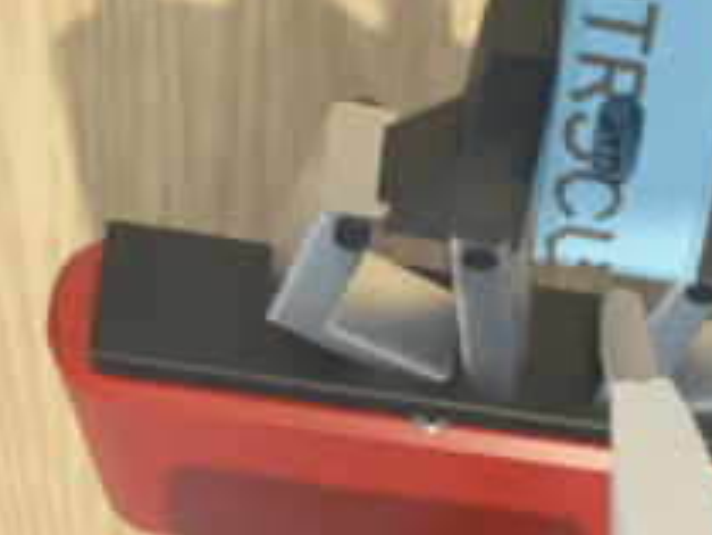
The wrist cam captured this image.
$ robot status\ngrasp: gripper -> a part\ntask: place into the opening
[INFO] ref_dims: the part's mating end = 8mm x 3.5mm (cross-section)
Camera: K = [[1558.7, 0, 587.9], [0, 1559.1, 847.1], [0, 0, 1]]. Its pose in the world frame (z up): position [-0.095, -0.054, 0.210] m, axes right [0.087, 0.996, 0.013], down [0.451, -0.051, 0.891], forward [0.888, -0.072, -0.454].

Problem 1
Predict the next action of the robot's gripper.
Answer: Swing the part's rear end 4° to the left and 4° nearer to the camera, pivoting on its leading end. Roll it 10° clockwise, as seen from its rear end. Shift the part 0.9 mm to the right and 3.4 mm nearer to the camera. Then push it straight in.
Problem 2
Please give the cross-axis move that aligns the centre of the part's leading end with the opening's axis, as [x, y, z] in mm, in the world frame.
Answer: [-3.3, 0.9, -1.0]
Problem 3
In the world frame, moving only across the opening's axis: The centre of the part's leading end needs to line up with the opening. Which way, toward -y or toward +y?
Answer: +y
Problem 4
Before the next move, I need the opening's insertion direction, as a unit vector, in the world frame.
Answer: [0.28, -0.03, -0.96]
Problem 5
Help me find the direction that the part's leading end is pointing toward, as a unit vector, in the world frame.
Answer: [0.21, -0.10, -0.97]
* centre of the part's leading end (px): [619, 317]
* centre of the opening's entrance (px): [616, 142]
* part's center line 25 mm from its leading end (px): [654, 494]
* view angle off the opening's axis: 22°
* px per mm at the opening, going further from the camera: 10.3
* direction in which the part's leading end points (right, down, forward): [-0.10, -0.76, 0.64]
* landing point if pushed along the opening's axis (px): [610, 178]
